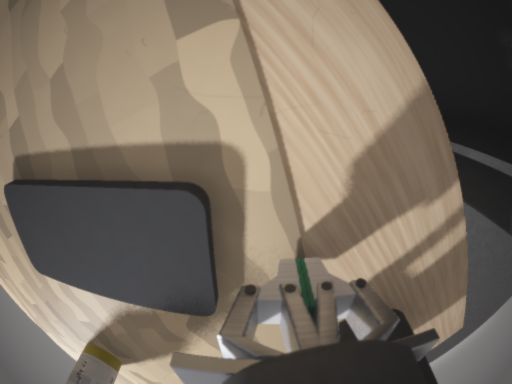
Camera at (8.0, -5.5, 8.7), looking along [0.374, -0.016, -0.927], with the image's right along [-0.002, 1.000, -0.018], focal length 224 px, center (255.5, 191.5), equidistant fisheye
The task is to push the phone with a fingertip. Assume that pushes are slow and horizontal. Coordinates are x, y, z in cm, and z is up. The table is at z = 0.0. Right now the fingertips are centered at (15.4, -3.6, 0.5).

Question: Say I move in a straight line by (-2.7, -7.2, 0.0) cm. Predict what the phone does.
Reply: It slides, and turns counterclockwise by about 10° (seen from above).

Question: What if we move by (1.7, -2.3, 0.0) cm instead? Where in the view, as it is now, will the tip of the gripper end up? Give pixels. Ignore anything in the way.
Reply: (250, 294)
